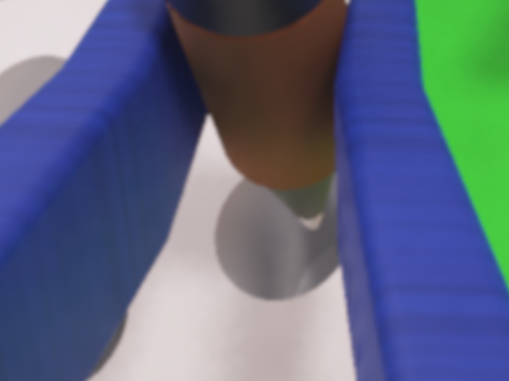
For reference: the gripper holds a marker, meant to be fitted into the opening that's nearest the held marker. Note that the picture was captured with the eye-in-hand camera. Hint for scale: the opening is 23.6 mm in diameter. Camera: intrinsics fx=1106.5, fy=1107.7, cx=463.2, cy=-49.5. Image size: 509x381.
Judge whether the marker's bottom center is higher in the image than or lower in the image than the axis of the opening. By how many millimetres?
0.3 mm lower
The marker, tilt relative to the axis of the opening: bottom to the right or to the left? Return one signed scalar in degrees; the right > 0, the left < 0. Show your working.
Bottom at [313, 224]
50 mm back along its center line: [282, 93]
If it were straight, that would be at [197, 92]
The difference has a component of 81.7 px to the right
At about 7.92 px/mm, that's 81.7 / 7.92 = 10.3 mm
Its top leans asin(10.3 / 50) = 12° that way, so its bottom points to the left
So: -12
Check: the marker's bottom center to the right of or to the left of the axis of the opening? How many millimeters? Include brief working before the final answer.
Bottom at [313, 224], opening at [284, 226]
Gap along the axis ≈ 1.4 mm
Pushed straight in, it lands at [315, 226]
Its miss has a component of 31.3 px to the right
Scale that way ≈ 6.01 px/mm
Offset = 31.3 / 6.01 = 5.2 mm
So: 5.2 mm right
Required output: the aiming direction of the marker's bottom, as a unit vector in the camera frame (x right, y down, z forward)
[-0.04, 0.53, 0.85]
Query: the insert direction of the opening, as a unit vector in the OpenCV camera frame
[0.17, 0.53, 0.83]
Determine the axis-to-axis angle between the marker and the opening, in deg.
12
